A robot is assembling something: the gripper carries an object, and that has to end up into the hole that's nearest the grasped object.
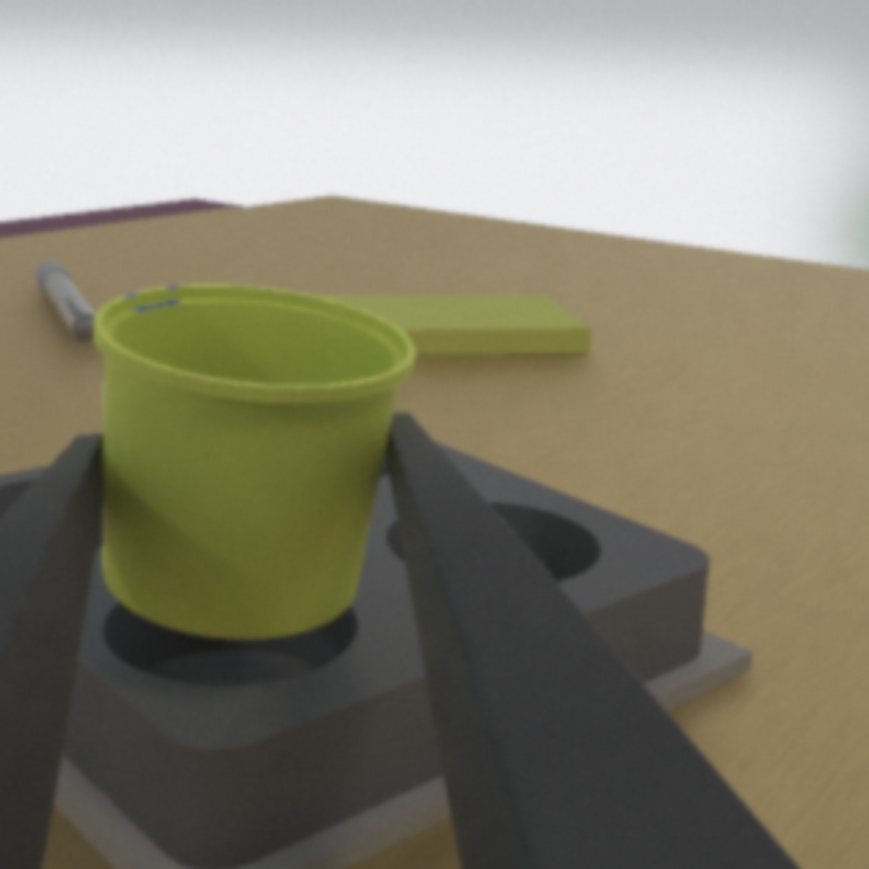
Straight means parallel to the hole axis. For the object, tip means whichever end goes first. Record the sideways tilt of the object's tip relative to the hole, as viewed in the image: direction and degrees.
Left, 5°
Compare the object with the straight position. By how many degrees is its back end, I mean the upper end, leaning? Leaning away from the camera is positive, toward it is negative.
-4°
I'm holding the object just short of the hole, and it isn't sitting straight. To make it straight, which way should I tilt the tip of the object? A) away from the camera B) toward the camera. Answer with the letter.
B
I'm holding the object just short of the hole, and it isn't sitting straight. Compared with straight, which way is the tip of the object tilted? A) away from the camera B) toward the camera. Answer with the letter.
A
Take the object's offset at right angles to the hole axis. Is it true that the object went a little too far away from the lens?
No
